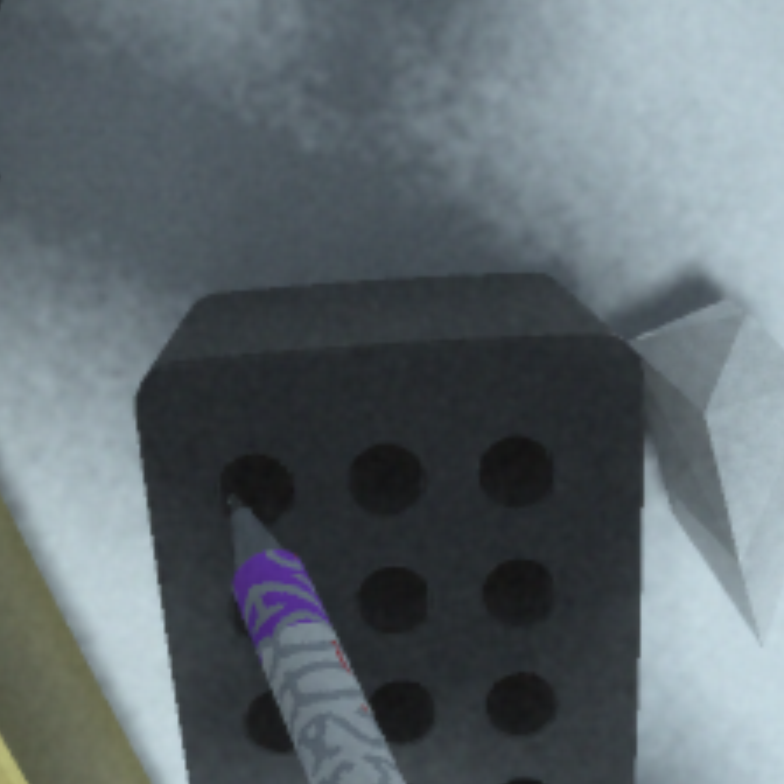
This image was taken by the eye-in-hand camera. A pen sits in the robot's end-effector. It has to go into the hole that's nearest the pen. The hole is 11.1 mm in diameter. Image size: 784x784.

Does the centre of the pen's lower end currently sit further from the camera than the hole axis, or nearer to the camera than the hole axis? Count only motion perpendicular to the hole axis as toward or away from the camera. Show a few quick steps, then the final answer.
Leading end at (232, 496), hole at (254, 491)
Gap along the axis ≈ 1.5 mm
Pushed straight in, it lands at (233, 493)
Its miss has a component of 6.5 px further from the camera
Scale that way ≈ 6.53 px/mm
Offset = 6.5 / 6.53 = 1.0 mm
Final answer: further

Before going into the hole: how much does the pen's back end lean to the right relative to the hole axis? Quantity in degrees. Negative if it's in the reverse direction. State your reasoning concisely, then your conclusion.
Leading end at (232, 496)
50 mm back along its center line: (336, 736)
If it were straight, that would be at (200, 633)
The difference has a component of 158.2 px to the right
At about 8.79 px/mm, that's 158.2 / 8.79 = 18.0 mm
Its back end leans asin(18.0 / 50) = 21° that way, so its leading end points to the left
Final answer: 21

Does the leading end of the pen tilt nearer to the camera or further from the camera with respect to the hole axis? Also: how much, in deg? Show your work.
Leading end at (232, 496)
50 mm back along its center line: (336, 736)
If it were straight, that would be at (200, 633)
The difference has a component of 92.9 px further from the camera
At about 7.94 px/mm, that's 92.9 / 7.94 = 11.7 mm
Its back end leans asin(11.7 / 50) = 14° that way, so its leading end points nearer to the camera
Final answer: 14° nearer

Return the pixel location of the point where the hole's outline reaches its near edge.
(262, 455)

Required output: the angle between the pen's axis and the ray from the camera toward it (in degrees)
38

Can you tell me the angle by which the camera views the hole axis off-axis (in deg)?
17
